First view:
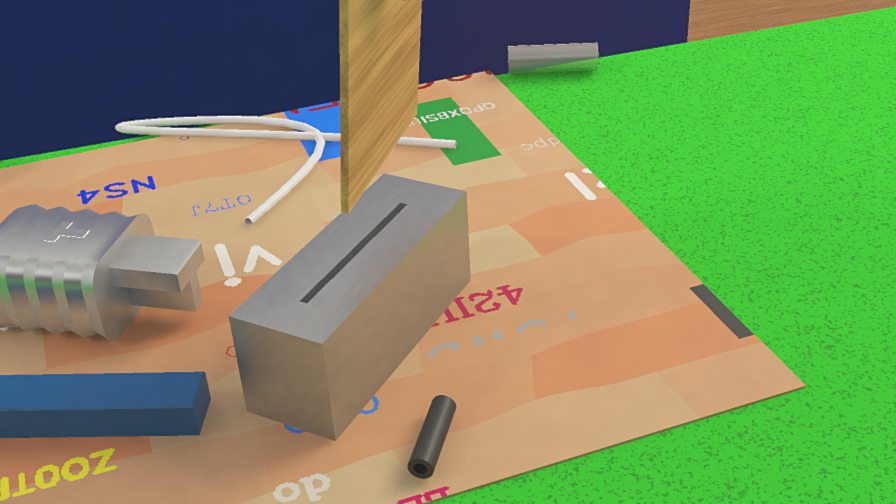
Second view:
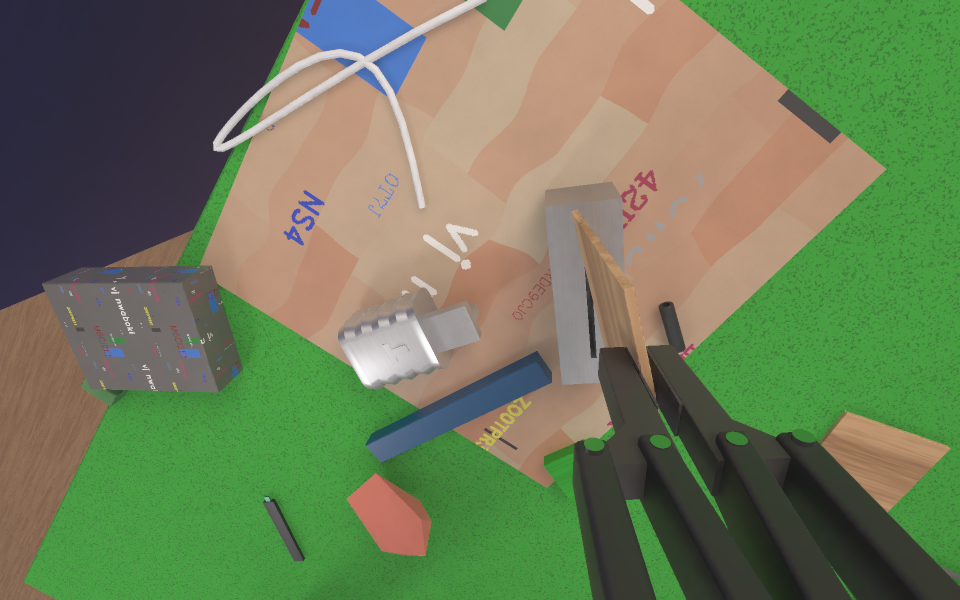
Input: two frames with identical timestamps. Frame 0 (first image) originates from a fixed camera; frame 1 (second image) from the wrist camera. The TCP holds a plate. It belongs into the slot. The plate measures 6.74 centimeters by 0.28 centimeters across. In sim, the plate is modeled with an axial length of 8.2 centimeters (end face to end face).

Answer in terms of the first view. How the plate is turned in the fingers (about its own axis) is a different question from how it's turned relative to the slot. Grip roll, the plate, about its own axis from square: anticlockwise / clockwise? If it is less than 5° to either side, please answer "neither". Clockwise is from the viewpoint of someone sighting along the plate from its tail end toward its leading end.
Anticlockwise
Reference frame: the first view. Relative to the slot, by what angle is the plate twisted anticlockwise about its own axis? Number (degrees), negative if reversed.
9
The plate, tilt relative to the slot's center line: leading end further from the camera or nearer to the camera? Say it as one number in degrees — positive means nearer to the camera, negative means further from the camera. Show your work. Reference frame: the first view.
Leading end at [381, 160]
50 mm back along its center line: [383, 31]
If it were straight, that would be at [369, 25]
The difference has a component of 5.6 px nearer to the camera
At about 1.18 px/mm, that's 5.6 / 1.18 = 4.7 mm
Its tail end leans asin(4.7 / 50) = 5° that way, so its leading end points further from the camera
Final answer: -5
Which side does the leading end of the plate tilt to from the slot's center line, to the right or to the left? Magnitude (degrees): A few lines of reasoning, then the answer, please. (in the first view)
Leading end at [381, 160]
50 mm back along its center line: [383, 31]
If it were straight, that would be at [369, 25]
The difference has a component of 14.0 px to the right
At about 3.09 px/mm, that's 14.0 / 3.09 = 4.5 mm
Its tail end leans asin(4.5 / 50) = 5° that way, so its leading end points to the left
Final answer: Left, 5°
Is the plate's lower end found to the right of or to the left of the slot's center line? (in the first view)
Right
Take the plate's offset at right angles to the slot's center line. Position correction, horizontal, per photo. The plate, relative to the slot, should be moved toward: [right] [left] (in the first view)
Left
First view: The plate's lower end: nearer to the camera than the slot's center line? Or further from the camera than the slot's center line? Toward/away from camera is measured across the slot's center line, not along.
Further
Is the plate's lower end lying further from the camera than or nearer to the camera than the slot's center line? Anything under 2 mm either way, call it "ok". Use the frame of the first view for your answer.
Further
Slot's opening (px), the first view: [356, 249]
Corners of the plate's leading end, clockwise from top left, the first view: [409, 113], [416, 114], [348, 213], [340, 212]
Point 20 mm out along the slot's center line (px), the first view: [351, 200]
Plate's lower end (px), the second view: [591, 280]
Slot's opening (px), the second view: [590, 300]
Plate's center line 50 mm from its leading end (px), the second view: [620, 335]
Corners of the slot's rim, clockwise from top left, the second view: [582, 237], [589, 236], [596, 357], [590, 358]
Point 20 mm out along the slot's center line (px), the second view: [593, 318]
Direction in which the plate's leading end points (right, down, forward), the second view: [0.00, -0.42, 0.91]
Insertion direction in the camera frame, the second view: [0.13, -0.41, 0.90]
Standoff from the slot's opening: 24.8 mm
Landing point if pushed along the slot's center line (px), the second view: [587, 262]
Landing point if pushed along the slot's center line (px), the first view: [386, 220]
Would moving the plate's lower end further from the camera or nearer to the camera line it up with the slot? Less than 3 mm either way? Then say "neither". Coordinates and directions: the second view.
Further
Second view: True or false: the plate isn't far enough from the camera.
True
